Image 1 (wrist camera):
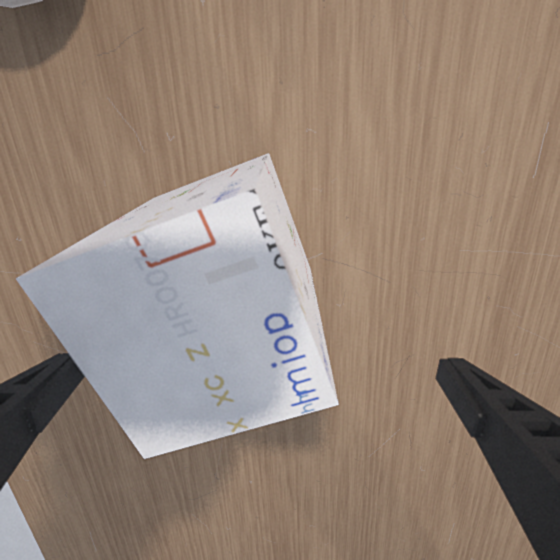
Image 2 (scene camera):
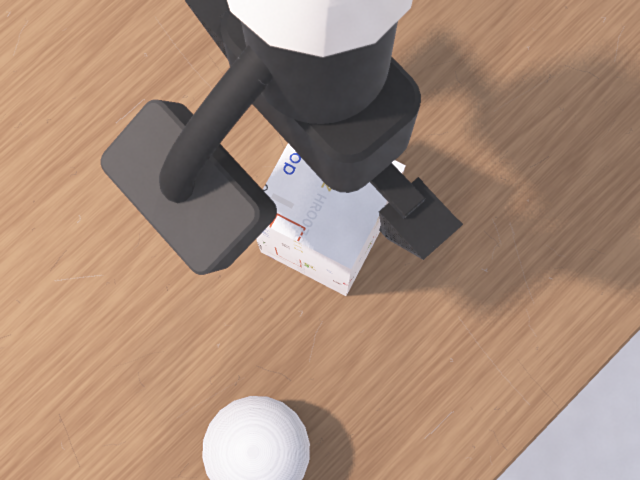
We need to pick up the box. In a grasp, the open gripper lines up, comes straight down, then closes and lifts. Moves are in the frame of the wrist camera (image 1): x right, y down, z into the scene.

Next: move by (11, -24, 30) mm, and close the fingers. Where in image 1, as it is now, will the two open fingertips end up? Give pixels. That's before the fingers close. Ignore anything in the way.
(159, 278) and (430, 281)

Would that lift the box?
No
